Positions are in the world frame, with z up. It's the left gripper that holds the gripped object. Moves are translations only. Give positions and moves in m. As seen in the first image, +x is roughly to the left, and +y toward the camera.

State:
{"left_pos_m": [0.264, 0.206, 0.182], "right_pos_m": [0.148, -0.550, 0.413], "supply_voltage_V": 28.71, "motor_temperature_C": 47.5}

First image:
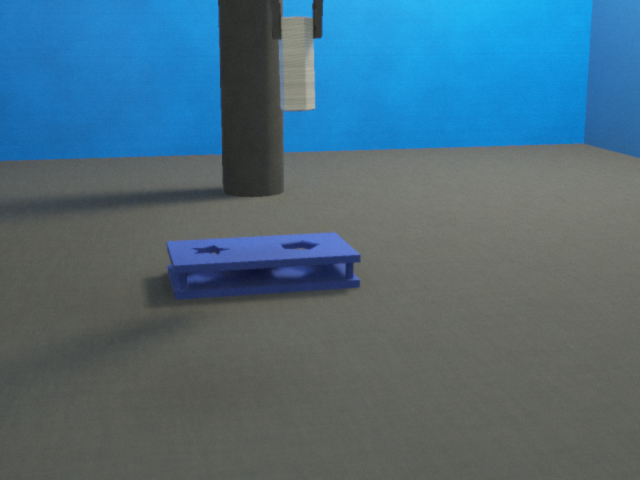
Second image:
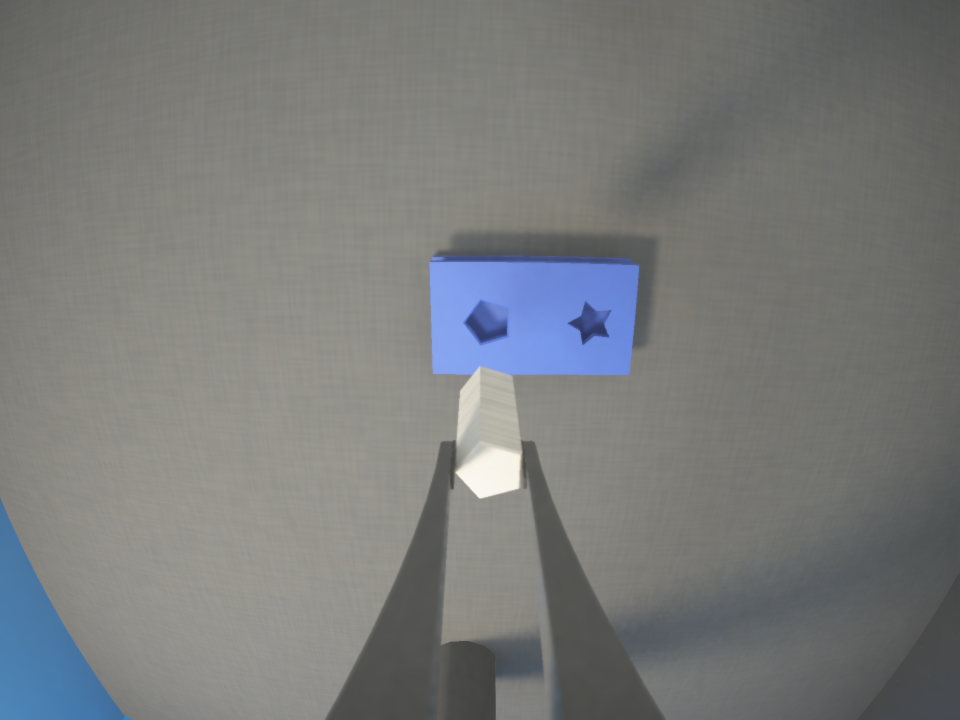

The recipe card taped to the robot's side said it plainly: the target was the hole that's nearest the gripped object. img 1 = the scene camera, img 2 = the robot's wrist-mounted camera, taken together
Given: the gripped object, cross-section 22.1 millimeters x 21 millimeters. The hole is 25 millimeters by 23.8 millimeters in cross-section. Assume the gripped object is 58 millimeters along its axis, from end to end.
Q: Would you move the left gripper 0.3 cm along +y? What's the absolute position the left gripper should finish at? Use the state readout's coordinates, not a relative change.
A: [0.264, 0.209, 0.182]
